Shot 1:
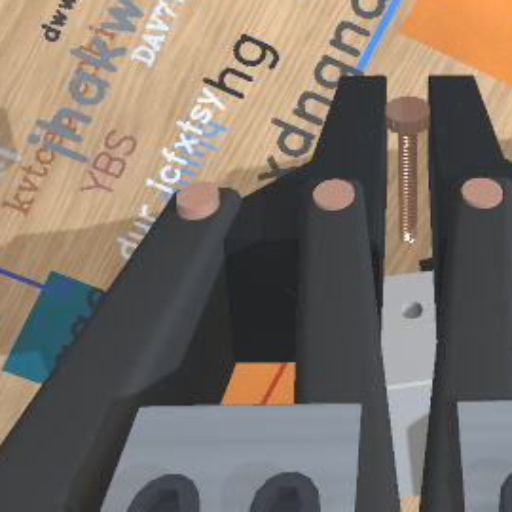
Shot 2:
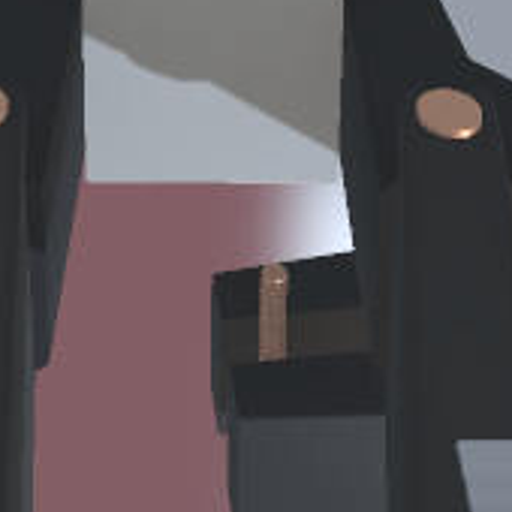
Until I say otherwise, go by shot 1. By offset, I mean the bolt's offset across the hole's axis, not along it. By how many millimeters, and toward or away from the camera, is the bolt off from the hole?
10 mm toward the camera.
